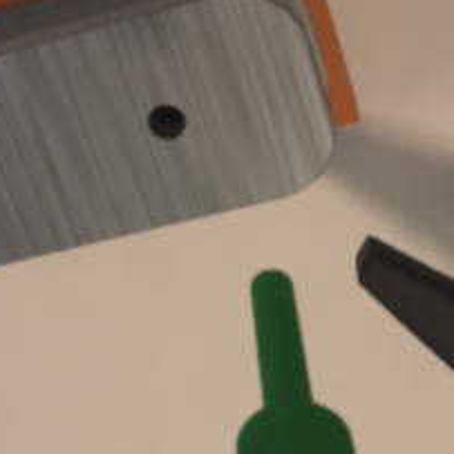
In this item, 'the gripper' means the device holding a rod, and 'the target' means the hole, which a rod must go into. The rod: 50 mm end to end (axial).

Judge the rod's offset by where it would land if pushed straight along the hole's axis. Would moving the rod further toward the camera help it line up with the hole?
Yes

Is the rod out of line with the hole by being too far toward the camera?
No

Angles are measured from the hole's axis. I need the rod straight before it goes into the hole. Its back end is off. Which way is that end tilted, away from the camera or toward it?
Toward the camera.

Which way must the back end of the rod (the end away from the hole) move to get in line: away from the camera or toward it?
Away from the camera

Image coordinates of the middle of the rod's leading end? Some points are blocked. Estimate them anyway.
(271, 287)

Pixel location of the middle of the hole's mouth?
(166, 122)

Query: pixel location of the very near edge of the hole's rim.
(167, 104)

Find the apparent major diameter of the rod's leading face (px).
43 px

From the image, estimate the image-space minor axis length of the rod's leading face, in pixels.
37 px

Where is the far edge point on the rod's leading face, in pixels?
(270, 306)

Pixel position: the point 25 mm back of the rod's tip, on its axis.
(291, 429)

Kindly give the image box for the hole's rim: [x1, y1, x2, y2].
[147, 104, 186, 139]

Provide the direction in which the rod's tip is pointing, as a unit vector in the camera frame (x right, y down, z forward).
[0.03, -0.30, 0.95]

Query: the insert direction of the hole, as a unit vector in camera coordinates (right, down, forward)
[0.09, -0.33, 0.94]

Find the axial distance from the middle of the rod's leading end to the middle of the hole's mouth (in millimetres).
36.0 mm

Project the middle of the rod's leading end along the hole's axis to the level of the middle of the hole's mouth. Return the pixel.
(266, 146)

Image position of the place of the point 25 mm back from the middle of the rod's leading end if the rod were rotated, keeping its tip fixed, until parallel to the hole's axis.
(276, 434)
